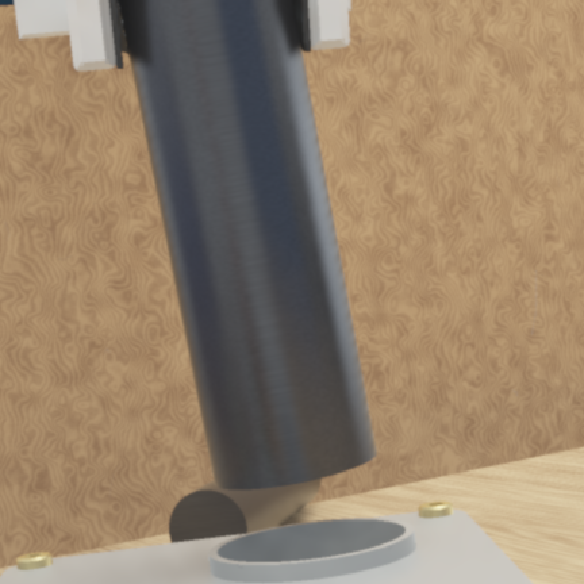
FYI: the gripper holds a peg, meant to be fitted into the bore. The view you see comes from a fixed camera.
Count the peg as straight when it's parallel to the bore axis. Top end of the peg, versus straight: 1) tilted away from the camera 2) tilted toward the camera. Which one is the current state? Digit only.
2
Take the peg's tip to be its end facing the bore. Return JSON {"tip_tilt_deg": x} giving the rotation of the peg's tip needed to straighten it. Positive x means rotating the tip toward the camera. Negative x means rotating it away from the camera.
{"tip_tilt_deg": 2.7}
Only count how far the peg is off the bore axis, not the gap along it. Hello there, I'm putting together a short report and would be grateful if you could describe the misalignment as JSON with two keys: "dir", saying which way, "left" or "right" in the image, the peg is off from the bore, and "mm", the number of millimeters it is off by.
{"dir": "left", "mm": 1}
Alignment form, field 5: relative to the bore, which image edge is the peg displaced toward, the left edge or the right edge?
Left edge
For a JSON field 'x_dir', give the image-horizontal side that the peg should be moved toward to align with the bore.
right
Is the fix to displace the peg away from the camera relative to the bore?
No
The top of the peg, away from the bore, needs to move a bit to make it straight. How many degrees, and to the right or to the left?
4.0° to the right
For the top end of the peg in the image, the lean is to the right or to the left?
left
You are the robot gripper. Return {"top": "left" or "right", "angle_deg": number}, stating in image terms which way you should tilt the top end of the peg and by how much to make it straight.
{"top": "right", "angle_deg": 4.0}
